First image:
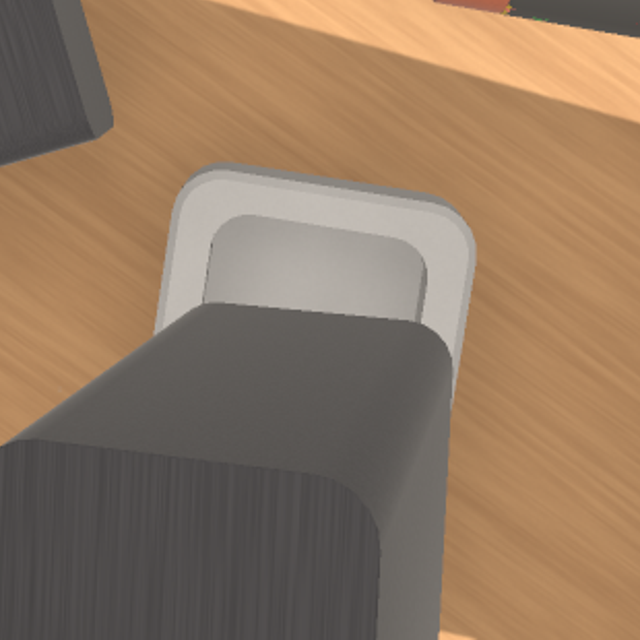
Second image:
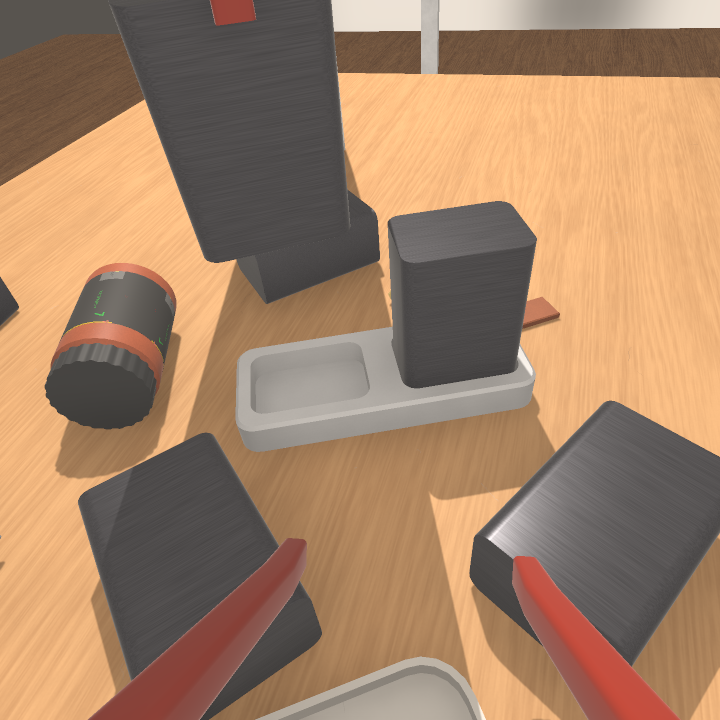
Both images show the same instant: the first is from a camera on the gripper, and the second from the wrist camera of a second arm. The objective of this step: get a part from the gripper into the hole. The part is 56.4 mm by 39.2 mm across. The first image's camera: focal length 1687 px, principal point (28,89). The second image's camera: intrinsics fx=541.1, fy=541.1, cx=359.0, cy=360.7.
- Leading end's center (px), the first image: (302,508)
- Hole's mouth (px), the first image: (300,375)
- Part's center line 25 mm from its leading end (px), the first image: (270,562)
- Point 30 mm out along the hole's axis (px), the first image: (300,414)
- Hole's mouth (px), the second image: (308,375)
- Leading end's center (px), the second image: (271,217)
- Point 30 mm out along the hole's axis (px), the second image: (299,330)
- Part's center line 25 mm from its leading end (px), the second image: (259,160)
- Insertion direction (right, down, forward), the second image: [0.08, 0.72, 0.69]
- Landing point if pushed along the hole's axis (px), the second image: (305,376)
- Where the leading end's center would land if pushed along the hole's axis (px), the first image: (301,367)
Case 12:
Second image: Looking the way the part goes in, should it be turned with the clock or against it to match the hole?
With it
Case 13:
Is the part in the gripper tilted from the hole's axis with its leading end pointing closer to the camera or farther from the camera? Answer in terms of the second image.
Farther
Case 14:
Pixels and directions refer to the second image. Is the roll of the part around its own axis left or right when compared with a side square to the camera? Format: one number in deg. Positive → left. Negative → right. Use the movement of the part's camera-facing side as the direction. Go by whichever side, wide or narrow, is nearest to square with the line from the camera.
-2
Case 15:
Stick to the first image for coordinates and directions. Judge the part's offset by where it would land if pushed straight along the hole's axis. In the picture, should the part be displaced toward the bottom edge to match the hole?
Yes
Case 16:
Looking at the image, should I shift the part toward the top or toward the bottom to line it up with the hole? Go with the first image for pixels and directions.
Shift it toward the bottom of the image.
